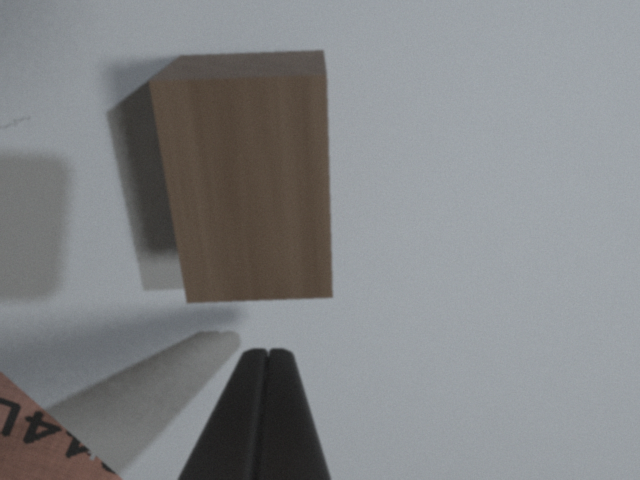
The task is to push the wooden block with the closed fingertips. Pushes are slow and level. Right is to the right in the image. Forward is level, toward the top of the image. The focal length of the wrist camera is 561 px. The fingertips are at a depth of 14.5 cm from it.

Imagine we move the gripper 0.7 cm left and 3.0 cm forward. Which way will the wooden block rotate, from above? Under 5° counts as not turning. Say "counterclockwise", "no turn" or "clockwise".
clockwise

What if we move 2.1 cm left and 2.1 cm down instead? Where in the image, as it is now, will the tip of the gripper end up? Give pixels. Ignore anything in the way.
(202, 311)

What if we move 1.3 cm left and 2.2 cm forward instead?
(208, 282)

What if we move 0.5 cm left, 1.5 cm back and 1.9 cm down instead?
(257, 356)

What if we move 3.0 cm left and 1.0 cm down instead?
(161, 333)

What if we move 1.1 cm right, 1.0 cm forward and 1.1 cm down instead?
(312, 300)

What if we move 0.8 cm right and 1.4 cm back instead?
(299, 395)
